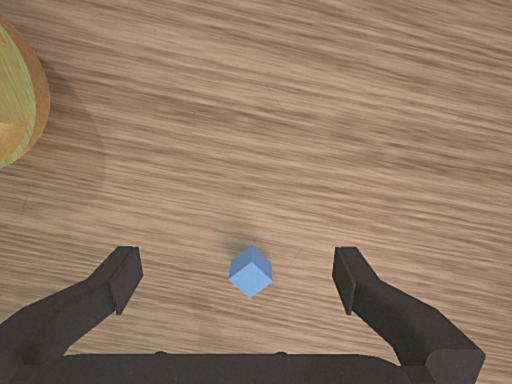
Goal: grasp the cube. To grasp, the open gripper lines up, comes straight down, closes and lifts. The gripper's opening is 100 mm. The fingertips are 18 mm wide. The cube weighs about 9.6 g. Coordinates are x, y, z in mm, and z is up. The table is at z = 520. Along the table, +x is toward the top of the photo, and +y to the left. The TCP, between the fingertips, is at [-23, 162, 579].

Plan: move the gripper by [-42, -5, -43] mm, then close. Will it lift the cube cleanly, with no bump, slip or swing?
Yes.

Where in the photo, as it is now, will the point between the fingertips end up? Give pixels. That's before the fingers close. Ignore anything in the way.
[248, 274]

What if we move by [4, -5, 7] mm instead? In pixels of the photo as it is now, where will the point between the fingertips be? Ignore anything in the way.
[245, 262]

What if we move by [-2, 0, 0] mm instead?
[237, 264]

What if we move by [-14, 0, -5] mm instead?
[238, 276]
